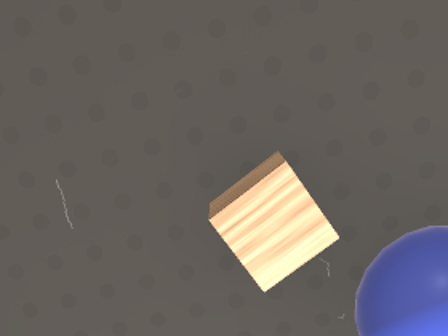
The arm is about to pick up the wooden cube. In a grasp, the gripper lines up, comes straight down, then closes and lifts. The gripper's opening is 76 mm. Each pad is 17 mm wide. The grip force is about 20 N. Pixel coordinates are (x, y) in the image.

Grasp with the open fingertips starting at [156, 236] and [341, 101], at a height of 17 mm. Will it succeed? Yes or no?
Yes
